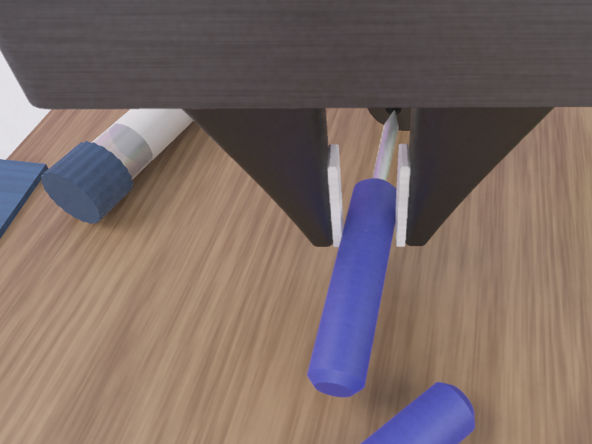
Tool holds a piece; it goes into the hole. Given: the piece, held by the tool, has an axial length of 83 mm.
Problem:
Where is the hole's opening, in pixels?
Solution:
(393,108)
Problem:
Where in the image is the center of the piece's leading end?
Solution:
(394,111)
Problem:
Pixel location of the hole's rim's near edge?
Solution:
(394,101)
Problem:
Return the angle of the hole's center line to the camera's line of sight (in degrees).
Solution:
38°
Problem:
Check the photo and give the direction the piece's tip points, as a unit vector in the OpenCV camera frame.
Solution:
[0.17, -0.80, 0.57]
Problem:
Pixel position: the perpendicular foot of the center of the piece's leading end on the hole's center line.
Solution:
(392,112)
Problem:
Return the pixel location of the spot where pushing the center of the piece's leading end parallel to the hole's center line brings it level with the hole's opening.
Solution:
(395,107)
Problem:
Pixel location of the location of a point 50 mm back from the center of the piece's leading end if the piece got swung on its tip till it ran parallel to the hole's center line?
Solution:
(360,241)
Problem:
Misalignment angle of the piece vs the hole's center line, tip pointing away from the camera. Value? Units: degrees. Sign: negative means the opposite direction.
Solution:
-6
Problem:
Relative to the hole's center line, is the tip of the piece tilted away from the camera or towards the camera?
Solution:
Towards
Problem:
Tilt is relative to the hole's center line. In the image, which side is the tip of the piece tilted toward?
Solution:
Left
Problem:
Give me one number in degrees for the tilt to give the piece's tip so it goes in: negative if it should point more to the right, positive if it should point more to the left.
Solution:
-2°
